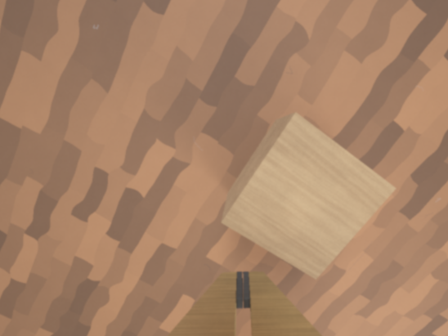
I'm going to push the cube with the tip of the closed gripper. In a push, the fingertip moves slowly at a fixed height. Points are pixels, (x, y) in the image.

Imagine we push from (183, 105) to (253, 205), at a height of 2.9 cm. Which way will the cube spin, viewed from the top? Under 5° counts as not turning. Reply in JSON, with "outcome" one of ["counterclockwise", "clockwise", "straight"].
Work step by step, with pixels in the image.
In the image, it goes mostly down.
The center of mass is at (293, 190). Projected to the push's height, it's at (296, 193).
The push's line passes left of the center of mass.
Pushing down, left of the center of mass, turns it counterclockwise.
Answer: {"outcome": "counterclockwise"}
